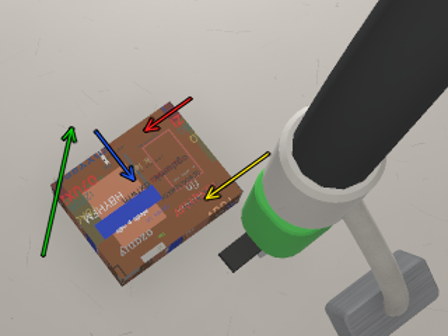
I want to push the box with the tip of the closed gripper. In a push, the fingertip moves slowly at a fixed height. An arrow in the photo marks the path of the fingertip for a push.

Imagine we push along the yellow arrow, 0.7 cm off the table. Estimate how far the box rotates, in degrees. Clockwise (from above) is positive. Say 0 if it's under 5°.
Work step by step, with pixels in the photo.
The push goes from (268, 153) to (206, 198).
In the photo, it goes mostly left.
The center of mass is at (146, 193).
The push's line passes below the center of mass.
Pushing left, below the center of mass, turns it clockwise.
Answer: 10
